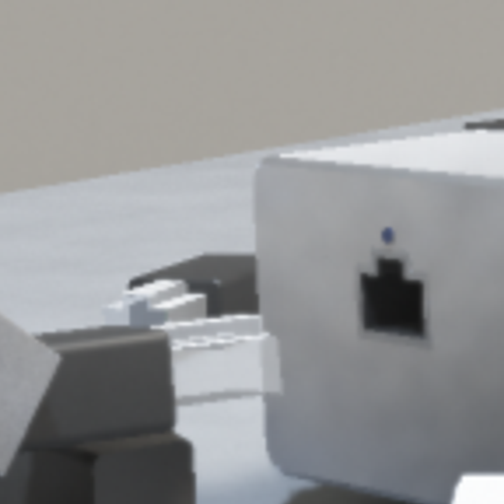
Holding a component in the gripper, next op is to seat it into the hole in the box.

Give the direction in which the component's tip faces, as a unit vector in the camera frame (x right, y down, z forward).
[0.90, -0.04, 0.44]
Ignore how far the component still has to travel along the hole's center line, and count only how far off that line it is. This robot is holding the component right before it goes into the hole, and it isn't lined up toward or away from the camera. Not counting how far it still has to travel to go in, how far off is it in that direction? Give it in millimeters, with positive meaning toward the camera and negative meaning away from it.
+2 mm
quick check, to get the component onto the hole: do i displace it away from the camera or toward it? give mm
away from the camera, 2 mm
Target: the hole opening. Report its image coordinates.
[392, 305]
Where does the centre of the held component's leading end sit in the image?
[257, 362]
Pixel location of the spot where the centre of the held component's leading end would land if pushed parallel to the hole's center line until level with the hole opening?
[406, 338]
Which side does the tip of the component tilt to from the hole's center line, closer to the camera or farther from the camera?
closer
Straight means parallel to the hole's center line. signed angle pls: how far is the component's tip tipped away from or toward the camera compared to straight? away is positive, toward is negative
-9°
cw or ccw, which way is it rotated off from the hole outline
ccw
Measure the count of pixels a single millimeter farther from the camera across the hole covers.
5.1
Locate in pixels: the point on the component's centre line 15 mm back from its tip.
[142, 377]
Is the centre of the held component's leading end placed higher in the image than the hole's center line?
no
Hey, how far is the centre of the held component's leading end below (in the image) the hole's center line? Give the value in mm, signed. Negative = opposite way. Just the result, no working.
4
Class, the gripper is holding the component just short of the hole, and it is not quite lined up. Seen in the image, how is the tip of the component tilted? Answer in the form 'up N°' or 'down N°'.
down 2°
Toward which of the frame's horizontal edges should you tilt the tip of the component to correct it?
Toward the top edge
